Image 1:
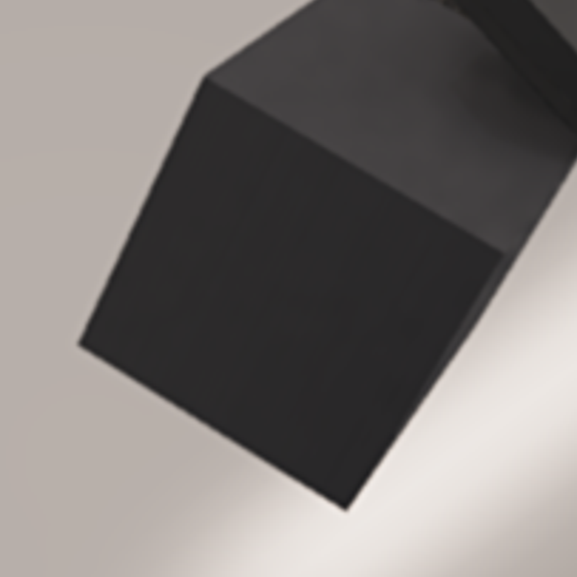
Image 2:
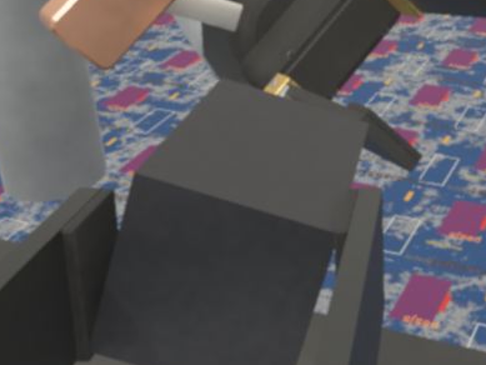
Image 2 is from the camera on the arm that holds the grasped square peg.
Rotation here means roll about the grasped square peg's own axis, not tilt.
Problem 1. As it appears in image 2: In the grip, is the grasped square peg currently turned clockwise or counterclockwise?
Clockwise
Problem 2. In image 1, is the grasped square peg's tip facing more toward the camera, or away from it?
Toward
